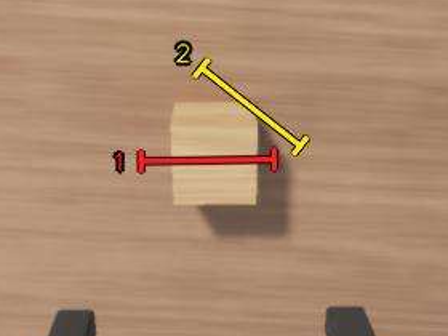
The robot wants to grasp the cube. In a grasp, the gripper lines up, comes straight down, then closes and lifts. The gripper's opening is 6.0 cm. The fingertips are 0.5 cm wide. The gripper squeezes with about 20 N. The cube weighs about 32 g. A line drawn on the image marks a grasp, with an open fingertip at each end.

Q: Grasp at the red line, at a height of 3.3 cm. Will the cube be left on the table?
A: No.
